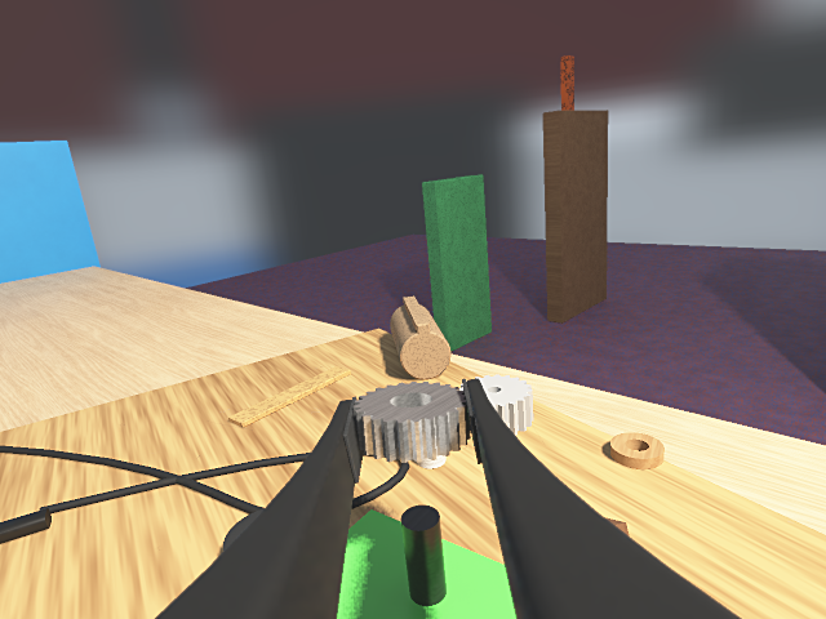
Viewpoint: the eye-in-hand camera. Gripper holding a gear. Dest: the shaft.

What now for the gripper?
Tilt the gear's upper end 6° closer to the camera, pivoting on its lower end. Move the gear 0.7 mm left and 4.8 mm closer to the camera. Then slide it straight on.
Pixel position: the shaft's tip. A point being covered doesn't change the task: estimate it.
(420, 517)
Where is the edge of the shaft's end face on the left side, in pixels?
(400, 519)
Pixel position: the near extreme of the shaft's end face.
(421, 530)
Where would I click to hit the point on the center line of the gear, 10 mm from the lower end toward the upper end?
(411, 407)
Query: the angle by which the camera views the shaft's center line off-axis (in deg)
52°
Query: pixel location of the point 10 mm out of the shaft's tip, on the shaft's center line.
(417, 491)
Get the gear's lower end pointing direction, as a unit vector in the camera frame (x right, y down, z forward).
[0.07, 0.98, 0.18]
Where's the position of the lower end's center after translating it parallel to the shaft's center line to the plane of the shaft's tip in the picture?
(421, 507)
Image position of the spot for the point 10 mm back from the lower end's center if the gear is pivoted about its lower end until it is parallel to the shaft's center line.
(410, 408)
